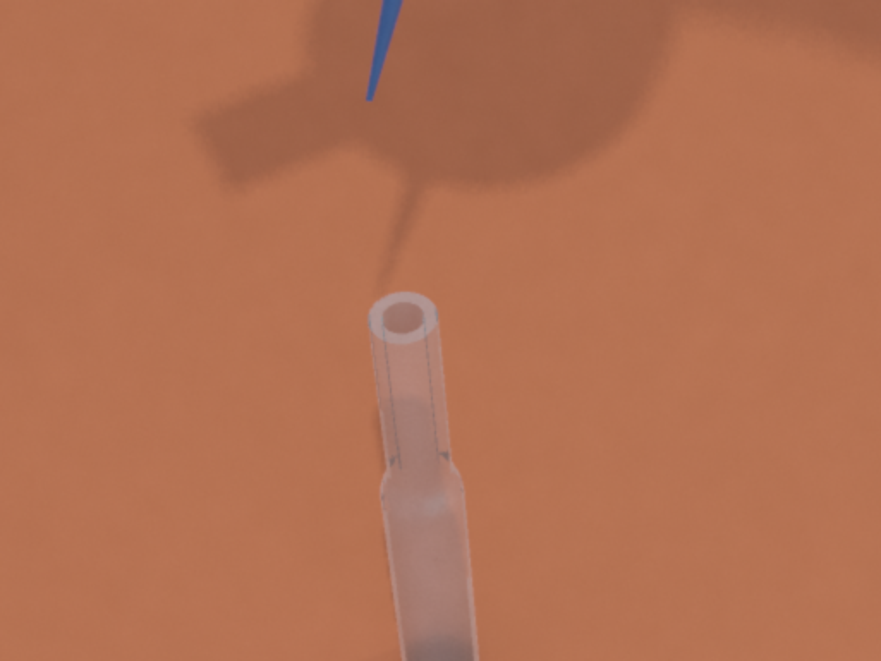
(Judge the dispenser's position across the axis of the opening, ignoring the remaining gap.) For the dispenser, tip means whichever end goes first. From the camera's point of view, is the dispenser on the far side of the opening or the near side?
The far side
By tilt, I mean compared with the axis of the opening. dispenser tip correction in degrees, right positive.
17
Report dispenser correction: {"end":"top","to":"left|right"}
{"end":"top","to":"left"}
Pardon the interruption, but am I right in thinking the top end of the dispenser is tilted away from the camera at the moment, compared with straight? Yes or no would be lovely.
Yes
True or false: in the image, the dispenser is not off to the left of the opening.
False
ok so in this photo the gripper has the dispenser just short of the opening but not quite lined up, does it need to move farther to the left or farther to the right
farther to the right
